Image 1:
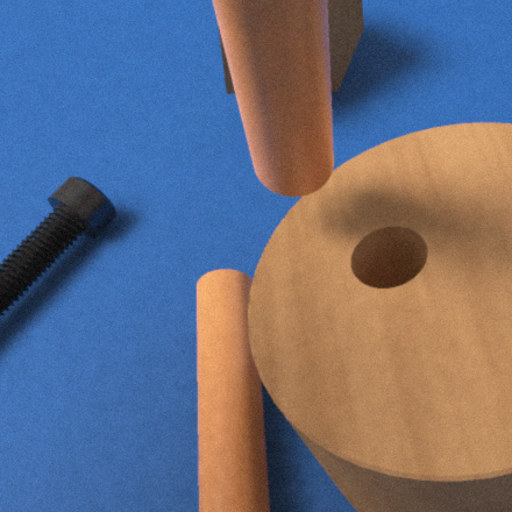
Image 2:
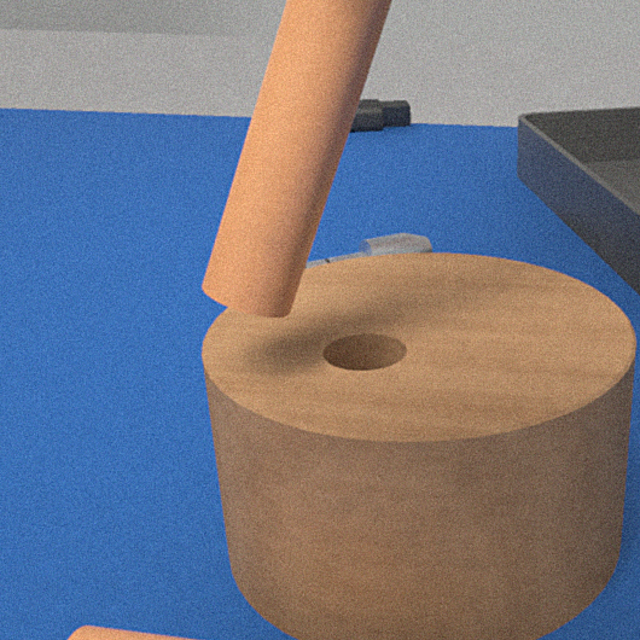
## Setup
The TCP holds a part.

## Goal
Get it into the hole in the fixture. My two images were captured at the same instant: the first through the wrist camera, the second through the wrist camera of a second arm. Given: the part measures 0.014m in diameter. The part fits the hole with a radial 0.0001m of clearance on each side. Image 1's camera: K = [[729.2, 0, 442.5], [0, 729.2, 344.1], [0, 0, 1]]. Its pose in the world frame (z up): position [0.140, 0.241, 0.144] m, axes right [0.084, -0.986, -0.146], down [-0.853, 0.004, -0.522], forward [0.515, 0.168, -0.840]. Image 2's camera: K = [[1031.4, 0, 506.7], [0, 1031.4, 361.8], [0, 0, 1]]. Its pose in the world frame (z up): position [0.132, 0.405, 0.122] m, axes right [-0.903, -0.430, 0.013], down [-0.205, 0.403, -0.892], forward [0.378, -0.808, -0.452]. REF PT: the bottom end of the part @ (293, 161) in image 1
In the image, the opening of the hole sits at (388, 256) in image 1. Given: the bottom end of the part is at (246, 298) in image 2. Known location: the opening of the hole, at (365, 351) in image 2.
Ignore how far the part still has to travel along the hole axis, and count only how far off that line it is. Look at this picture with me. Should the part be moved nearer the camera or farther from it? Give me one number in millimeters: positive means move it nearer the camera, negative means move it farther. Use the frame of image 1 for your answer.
+16.5 mm

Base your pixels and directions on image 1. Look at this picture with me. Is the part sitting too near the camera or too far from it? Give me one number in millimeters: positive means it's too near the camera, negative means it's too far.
-16.5 mm

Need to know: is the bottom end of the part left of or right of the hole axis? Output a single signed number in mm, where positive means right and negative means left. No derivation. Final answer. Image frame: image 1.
-9.6

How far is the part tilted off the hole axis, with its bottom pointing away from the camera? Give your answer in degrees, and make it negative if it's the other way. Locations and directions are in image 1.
20

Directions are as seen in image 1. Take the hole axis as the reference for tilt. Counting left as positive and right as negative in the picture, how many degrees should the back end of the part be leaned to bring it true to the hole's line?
9°
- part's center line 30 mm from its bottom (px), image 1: (277, 47)
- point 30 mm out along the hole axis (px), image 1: (346, 128)
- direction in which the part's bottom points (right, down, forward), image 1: [-0.12, 0.28, 0.95]
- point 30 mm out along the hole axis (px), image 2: (355, 180)
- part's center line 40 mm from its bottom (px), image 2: (325, 48)
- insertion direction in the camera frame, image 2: [-0.01, 0.89, 0.45]
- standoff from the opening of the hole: 13.7 mm
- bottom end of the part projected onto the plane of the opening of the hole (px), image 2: (255, 376)
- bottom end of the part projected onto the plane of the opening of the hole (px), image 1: (316, 213)

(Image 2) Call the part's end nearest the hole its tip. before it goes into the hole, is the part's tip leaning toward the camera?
yes

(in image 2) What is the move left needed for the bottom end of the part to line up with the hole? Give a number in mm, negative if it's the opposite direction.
-18.2
